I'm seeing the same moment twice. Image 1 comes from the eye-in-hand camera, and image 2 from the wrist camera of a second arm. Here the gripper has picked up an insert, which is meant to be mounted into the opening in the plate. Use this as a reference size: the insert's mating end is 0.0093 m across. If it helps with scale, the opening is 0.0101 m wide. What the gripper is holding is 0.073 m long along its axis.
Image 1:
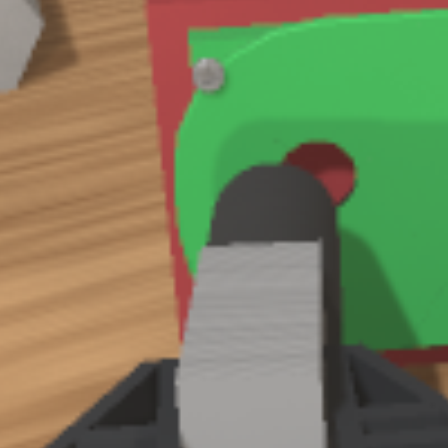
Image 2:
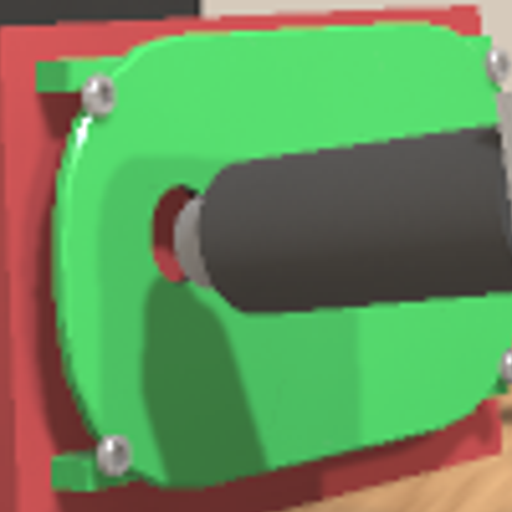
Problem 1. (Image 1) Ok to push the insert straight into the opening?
No. Tilt the insert's rear end 3.2° right and 7.3° to the far side, pivoting on its tip. Move the insert 6 mm right. Then guide it straight in.
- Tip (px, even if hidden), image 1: (276, 207)
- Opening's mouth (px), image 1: (317, 177)
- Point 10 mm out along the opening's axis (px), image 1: (323, 211)
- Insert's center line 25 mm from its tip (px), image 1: (271, 279)
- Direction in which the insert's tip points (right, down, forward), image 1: [-0.01, -0.38, 0.92]
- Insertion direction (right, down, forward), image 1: [-0.08, -0.49, 0.87]
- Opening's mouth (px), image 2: (181, 234)
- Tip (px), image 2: (205, 243)
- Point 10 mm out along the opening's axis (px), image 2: (259, 237)
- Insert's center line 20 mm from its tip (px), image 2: (360, 225)
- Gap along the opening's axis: 7 mm
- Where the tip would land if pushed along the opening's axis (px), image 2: (146, 241)
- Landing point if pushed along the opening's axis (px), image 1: (273, 182)
